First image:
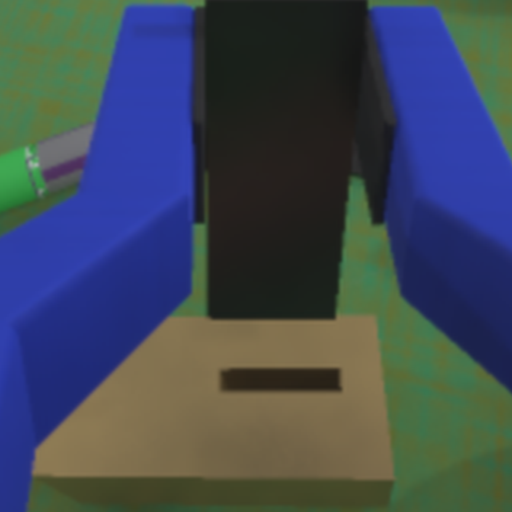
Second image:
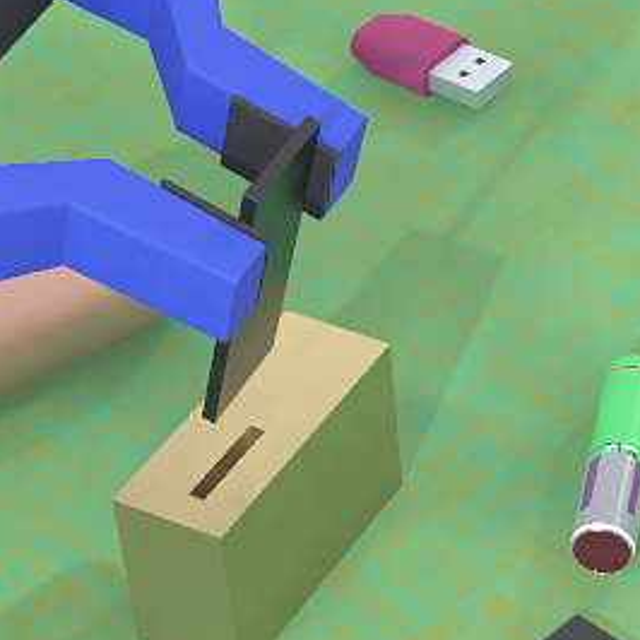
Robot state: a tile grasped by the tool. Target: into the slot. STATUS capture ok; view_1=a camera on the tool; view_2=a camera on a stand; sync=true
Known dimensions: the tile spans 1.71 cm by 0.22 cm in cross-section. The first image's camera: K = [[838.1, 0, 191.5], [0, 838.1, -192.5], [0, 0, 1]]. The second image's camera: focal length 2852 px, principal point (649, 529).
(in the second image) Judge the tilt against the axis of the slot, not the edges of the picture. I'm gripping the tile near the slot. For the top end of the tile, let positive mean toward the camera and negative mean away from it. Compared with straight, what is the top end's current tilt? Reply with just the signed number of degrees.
17
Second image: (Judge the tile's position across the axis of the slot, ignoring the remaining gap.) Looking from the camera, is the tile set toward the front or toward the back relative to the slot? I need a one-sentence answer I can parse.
It is set toward the front.
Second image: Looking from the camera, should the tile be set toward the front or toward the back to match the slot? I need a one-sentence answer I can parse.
It should be set toward the back.
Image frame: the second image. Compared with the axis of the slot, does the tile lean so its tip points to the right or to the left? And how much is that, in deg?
left, 11°
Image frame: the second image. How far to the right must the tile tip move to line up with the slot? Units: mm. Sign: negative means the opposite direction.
-3.3
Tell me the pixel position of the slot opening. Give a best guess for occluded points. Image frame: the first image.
(279, 380)
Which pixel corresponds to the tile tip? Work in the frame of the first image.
(270, 312)
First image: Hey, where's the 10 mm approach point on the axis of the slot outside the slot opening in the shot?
(275, 363)
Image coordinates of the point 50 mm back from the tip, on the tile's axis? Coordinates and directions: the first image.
(284, 21)
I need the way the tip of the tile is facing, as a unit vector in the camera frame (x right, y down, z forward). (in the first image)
[0.01, 0.90, 0.44]
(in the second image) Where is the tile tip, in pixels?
(237, 382)
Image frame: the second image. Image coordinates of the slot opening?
(227, 462)
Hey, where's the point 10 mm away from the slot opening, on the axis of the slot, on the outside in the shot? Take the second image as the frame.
(220, 413)
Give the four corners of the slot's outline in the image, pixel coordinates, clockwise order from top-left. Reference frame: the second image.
(250, 425), (265, 430), (203, 500), (188, 494)
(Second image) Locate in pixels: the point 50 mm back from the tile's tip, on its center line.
(279, 175)
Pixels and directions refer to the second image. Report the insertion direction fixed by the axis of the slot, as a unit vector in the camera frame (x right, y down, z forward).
[0.01, 0.72, 0.69]
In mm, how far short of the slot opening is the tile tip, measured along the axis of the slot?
18.0 mm
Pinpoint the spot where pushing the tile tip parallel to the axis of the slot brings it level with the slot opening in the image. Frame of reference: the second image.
(250, 470)
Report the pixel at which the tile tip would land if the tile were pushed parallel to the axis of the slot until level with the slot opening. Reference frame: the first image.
(278, 346)
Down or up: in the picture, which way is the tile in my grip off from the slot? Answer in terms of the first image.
up
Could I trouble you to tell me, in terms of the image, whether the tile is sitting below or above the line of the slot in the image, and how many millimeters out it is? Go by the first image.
Above, 4.2 mm
